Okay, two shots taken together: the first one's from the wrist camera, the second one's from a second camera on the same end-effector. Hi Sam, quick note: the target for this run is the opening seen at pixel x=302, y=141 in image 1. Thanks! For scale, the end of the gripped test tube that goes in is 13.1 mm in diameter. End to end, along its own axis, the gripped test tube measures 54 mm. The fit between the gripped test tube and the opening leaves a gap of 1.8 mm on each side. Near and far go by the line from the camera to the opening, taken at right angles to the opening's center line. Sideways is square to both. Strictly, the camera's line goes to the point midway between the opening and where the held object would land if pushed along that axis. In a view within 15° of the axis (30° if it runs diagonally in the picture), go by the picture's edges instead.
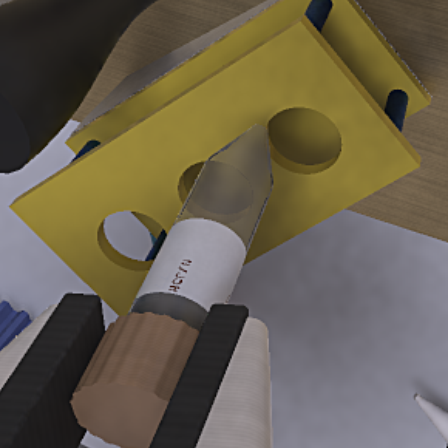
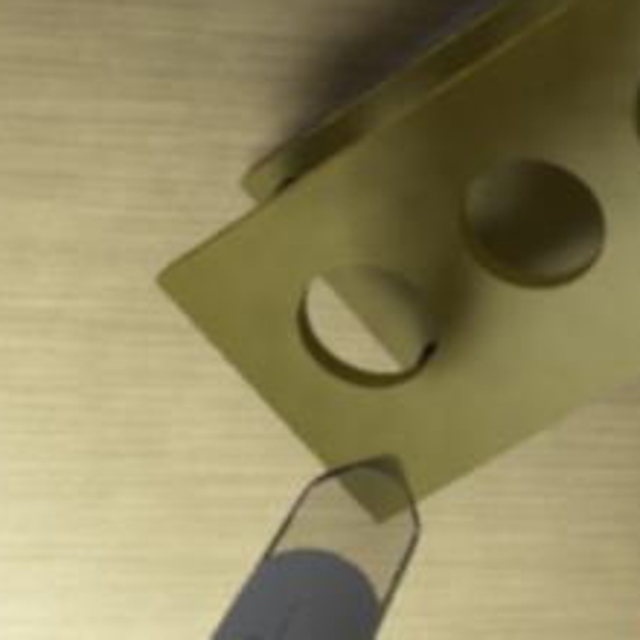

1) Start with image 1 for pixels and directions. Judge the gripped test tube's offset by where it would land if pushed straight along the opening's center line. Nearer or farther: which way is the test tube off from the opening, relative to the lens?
Nearer

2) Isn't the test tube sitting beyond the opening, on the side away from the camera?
No

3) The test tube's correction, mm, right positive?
9 mm

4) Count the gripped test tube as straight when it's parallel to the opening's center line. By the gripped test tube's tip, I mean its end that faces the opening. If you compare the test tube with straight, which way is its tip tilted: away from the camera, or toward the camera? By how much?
Toward the camera, 10 degrees
